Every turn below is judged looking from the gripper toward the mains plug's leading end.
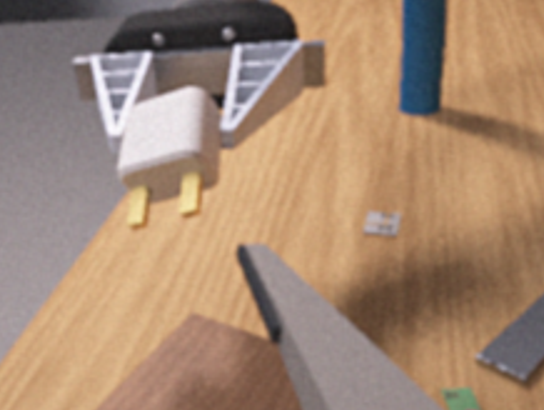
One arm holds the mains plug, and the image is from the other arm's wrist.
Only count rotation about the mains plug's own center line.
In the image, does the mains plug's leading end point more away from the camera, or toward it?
toward
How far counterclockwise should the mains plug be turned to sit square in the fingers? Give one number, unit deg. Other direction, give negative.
19
